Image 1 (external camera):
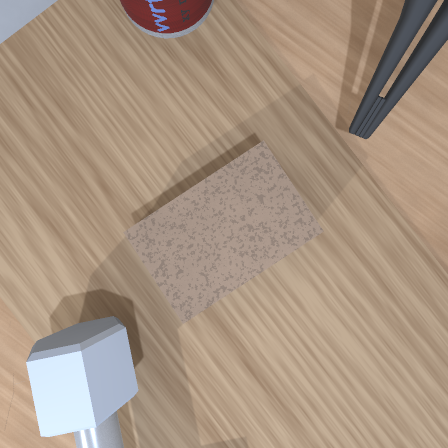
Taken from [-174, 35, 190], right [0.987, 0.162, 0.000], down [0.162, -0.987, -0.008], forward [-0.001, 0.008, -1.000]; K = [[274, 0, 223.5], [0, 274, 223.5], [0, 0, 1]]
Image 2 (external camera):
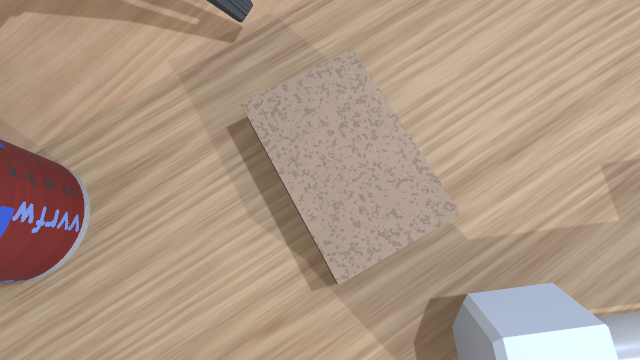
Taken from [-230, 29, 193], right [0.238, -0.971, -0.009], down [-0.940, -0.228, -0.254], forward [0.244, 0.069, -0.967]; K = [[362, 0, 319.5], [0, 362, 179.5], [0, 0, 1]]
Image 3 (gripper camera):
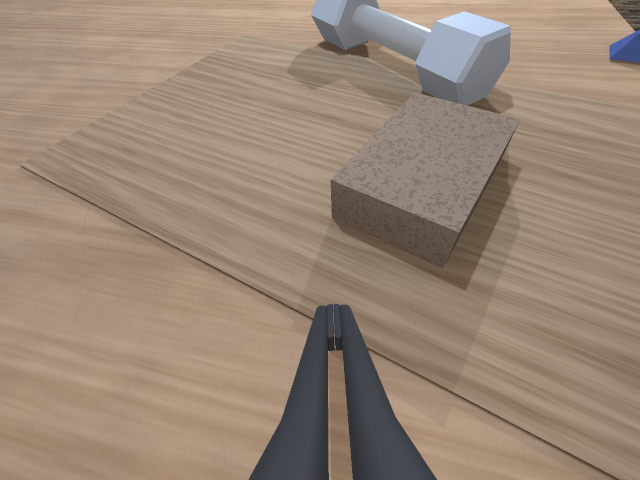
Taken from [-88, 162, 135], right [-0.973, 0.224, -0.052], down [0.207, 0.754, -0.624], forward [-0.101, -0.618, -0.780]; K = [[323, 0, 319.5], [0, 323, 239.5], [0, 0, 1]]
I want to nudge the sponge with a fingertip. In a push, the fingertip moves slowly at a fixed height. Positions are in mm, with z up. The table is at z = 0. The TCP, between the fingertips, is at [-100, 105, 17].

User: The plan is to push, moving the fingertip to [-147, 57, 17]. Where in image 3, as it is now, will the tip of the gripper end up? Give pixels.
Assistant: [399, 203]

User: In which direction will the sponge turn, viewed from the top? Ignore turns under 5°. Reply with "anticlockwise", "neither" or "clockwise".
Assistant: neither

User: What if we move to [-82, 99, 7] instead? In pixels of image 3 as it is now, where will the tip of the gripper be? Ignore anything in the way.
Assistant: [290, 319]

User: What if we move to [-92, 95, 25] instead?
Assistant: [308, 284]

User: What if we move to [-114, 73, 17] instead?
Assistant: [344, 242]

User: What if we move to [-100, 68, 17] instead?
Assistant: [313, 239]
